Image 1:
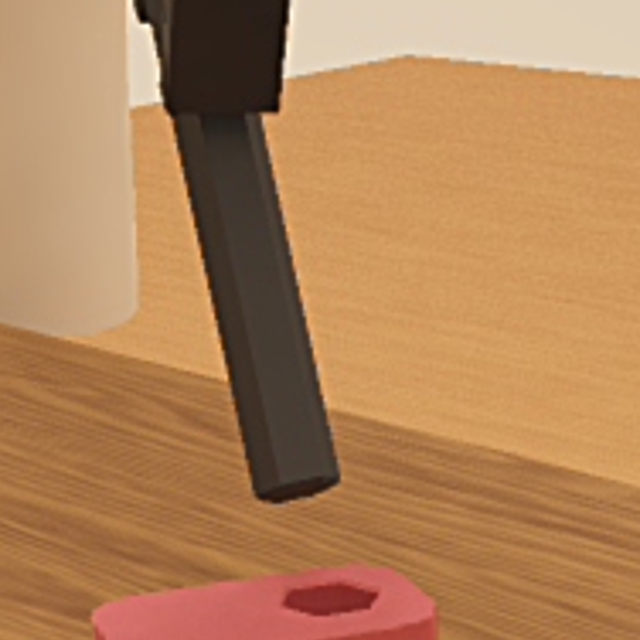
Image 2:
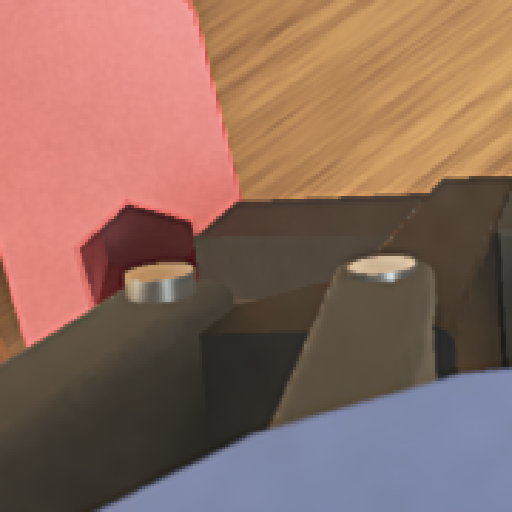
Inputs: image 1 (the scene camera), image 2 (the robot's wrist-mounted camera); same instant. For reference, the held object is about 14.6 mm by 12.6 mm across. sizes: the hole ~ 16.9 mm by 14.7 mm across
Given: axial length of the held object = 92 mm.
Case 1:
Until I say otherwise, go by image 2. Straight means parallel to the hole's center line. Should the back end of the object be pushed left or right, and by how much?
Left, 28°
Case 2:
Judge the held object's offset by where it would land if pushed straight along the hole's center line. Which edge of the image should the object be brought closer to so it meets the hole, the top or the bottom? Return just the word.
bottom
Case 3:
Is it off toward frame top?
Yes
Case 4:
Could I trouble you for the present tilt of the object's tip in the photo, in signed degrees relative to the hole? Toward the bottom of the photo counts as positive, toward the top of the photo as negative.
+8°
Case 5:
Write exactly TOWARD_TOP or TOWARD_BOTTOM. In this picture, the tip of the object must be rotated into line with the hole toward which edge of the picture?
TOWARD_TOP
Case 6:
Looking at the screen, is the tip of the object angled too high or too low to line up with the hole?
Too low
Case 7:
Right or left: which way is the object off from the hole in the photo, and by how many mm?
Right, 12 mm
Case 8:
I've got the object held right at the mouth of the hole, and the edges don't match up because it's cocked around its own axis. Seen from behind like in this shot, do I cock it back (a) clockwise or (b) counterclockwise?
b
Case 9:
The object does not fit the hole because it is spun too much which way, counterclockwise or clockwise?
clockwise
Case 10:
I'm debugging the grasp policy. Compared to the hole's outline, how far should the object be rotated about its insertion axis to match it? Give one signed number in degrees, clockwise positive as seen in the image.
-9°
